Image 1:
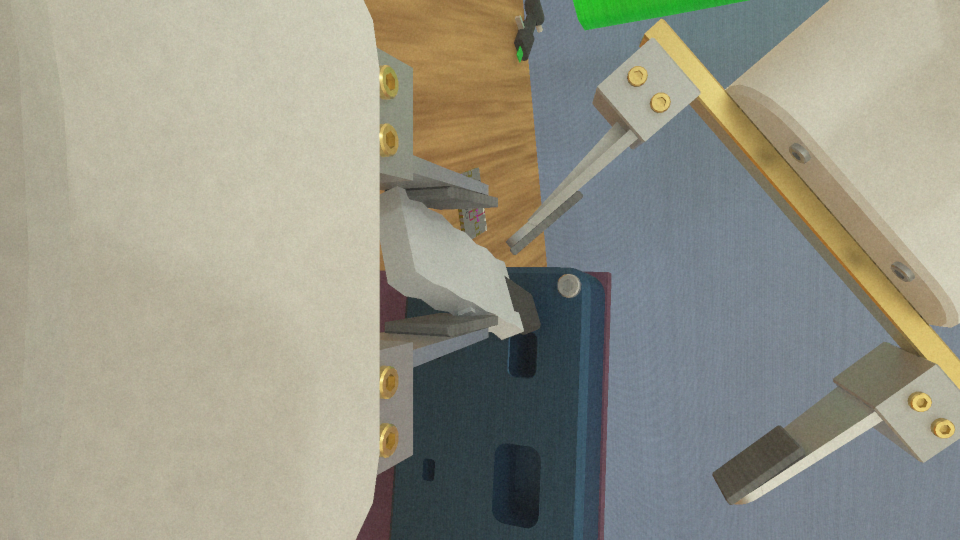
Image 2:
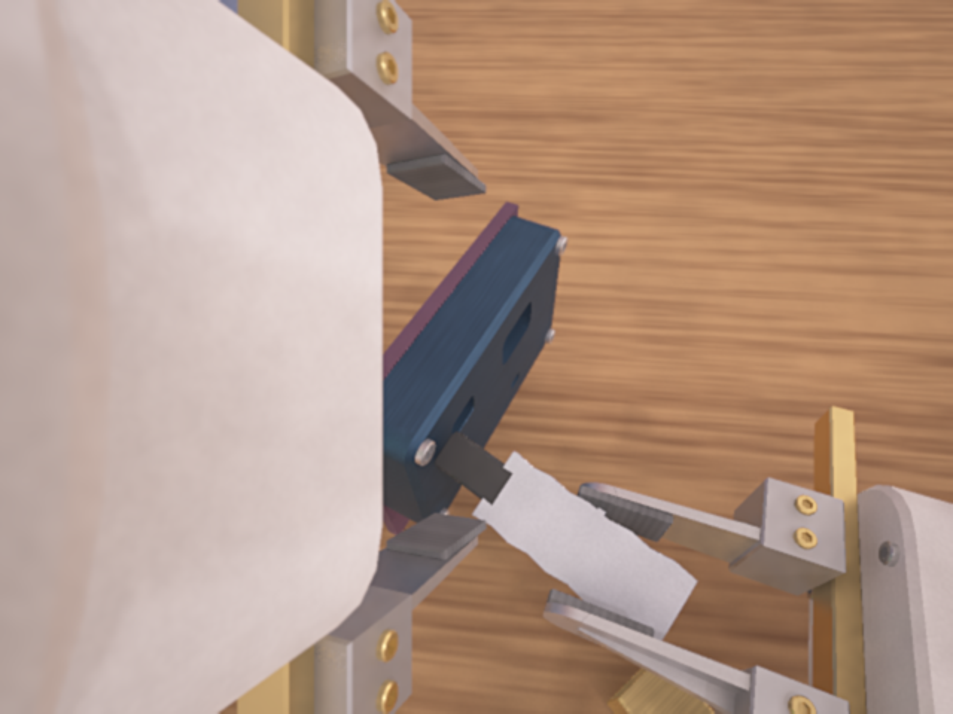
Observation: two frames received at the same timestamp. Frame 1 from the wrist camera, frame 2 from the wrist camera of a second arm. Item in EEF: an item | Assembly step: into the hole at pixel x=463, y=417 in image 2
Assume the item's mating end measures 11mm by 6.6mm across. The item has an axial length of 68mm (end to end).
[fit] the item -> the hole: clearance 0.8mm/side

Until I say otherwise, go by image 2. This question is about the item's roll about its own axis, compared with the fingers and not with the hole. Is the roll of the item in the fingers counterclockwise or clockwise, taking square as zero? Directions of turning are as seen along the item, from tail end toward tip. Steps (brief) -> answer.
Across its tip, its midline runs from [437, 464] to [458, 432]
Square in the fingers, that would run from [435, 462] to [459, 435]
So it's rolled about 23° counterclockwise
So: counterclockwise
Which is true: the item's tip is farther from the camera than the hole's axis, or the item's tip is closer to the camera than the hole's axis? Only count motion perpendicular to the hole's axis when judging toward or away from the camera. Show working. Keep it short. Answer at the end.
Image 2: tip at [447, 448], hole at [463, 417]
Image 1: tip at [526, 314], hole at [522, 354]
Let g be the gap along the axis, d the offset away from image 2's camera, and s the offset downward in image 2
s ≈ 9.9 mm
In image 2 it looks -0.3 mm out along the axis: 0.96 g + 0.29 d - 0.01 s = -0.3
In image 1 it looks -1.6 mm out along the axis: 0.36 g + 0.89 d + 0.28 s = -1.6
Solving: g = 1.5 mm, d = -5.5 mm
So: closer
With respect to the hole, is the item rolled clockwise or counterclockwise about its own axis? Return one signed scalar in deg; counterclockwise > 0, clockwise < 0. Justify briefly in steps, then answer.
Across its tip, its midline runs from [437, 464] to [458, 432]
Matched to the hole, that would run from [435, 462] to [459, 435]
So it's rolled about 23° counterclockwise
So: 23
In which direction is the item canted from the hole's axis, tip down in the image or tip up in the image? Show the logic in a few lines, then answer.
Tip at [447, 448]
50 mm back along its center line: [606, 563]
If it were straight, that would be at [621, 534]
The difference has a component of 32.7 px down in the image
At about 4.19 px/mm, that's 32.7 / 4.19 = 7.8 mm
Its tail end leans asin(7.8 / 50) = 9° that way, so its tip points up in the image
So: up
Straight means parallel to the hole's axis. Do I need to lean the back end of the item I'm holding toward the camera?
No.
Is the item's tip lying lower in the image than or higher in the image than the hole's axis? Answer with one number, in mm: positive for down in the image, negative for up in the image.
9.9
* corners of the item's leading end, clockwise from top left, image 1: [511, 301], [531, 293], [541, 327], [521, 335]
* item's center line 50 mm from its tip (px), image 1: [440, 262]
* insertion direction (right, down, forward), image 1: [0.42, 0.13, 0.90]
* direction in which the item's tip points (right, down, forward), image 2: [-0.78, -0.49, 0.38]
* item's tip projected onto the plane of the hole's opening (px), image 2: [443, 446]
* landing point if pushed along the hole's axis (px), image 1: [528, 314]
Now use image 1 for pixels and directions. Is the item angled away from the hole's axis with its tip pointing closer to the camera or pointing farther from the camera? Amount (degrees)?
closer, 1°
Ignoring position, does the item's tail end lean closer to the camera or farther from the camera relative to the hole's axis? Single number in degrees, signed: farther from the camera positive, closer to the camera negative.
1
